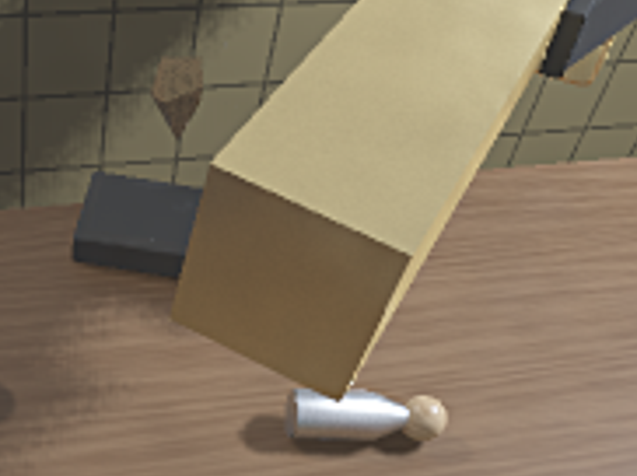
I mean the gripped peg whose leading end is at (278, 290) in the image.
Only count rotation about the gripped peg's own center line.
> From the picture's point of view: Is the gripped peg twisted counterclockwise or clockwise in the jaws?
clockwise

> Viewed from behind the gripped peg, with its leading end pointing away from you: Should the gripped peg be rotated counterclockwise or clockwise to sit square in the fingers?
clockwise

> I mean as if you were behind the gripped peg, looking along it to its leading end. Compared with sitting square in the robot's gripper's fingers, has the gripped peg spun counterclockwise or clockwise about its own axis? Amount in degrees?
6° counterclockwise

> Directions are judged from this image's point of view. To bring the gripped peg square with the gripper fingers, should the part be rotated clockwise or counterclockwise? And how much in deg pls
6° counterclockwise
